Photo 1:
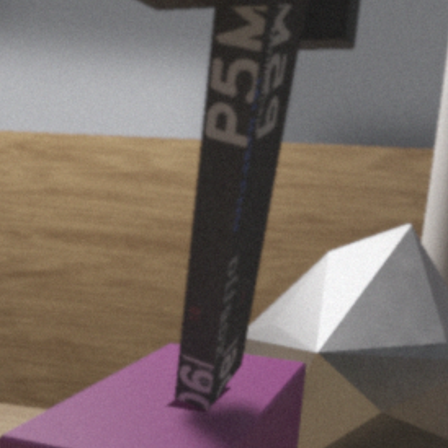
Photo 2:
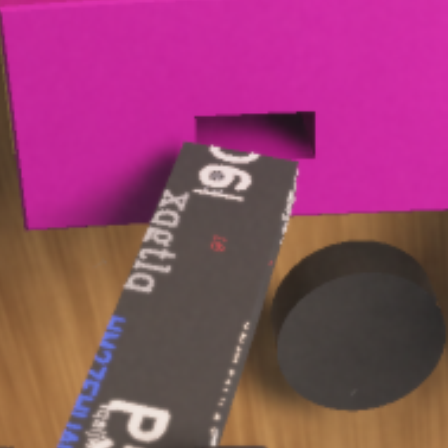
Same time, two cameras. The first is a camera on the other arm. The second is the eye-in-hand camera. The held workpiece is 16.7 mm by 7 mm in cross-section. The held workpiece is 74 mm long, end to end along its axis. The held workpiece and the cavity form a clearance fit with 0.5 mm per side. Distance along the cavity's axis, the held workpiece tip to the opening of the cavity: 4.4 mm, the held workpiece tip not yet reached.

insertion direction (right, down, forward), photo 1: [-0.05, 0.95, 0.32]
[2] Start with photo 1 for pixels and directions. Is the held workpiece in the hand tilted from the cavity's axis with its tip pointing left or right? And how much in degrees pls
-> 4 degrees left
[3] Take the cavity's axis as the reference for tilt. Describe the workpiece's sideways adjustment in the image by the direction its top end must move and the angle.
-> Left, 4°
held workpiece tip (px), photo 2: [240, 168]
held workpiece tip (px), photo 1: [209, 381]
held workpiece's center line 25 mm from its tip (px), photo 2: [198, 288]
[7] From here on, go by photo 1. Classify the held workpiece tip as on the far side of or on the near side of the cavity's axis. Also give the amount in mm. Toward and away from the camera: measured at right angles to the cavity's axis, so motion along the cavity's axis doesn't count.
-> 3.5 mm to the near side
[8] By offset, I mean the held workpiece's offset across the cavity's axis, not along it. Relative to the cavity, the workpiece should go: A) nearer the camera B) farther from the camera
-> B
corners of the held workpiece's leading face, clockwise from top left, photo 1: [211, 354], [241, 365], [207, 411], [174, 398]
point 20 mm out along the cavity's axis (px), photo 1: [205, 298]
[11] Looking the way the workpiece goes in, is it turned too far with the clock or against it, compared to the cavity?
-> With it
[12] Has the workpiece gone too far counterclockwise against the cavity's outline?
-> No
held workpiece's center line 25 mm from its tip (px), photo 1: [225, 268]
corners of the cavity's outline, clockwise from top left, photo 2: [194, 116], [315, 111], [314, 158], [196, 164]
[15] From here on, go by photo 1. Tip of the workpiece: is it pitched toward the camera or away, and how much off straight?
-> Away, 21°
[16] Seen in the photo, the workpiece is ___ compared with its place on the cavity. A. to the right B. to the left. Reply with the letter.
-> A
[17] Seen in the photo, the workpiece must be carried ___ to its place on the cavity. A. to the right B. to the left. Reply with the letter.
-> B
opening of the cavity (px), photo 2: [255, 137]
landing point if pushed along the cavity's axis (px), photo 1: [208, 402]
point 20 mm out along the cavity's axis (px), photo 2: [271, 207]
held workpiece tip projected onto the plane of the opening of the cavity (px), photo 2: [237, 154]
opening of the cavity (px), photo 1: [200, 396]
